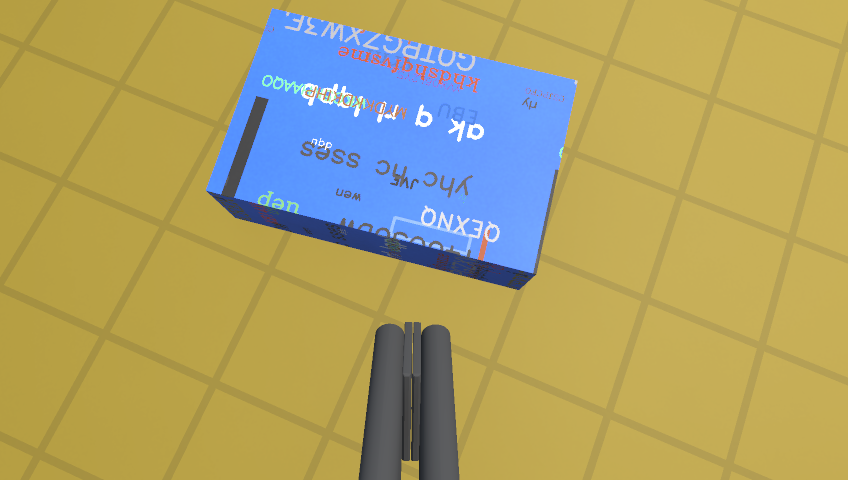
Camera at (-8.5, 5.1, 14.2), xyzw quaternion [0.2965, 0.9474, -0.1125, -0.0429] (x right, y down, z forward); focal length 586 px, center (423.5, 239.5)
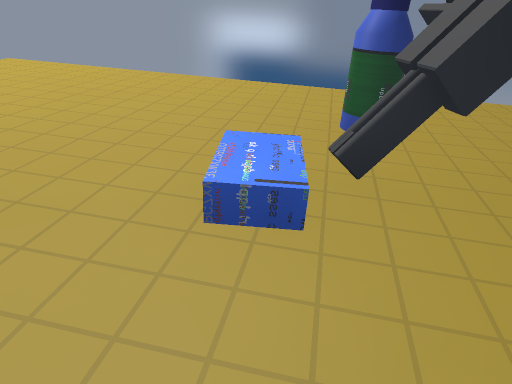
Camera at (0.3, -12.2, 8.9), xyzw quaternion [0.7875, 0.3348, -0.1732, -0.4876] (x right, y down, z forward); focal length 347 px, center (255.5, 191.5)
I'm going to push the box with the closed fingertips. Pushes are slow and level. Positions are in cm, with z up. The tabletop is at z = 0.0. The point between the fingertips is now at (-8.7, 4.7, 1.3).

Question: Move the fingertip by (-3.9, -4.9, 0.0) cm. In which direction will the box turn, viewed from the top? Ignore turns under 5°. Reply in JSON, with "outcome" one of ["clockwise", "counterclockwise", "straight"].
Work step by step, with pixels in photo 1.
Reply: The push goes from (412, 364) to (428, 100).
In photo 1, it goes mostly up.
The center of mass is at (398, 152).
The push's line passes right of the center of mass.
Pushing up, right of the center of mass, turns it counterclockwise.
Answer: {"outcome": "counterclockwise"}
